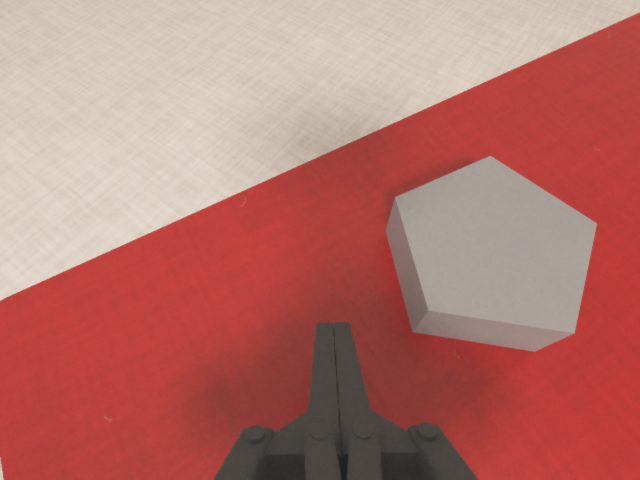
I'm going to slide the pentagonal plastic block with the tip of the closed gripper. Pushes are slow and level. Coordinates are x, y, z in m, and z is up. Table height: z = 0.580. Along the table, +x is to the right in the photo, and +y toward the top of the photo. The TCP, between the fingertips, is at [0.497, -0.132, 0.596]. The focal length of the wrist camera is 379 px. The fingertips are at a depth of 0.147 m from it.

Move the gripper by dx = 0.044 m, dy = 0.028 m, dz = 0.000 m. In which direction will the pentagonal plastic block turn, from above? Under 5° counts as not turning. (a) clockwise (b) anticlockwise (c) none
c
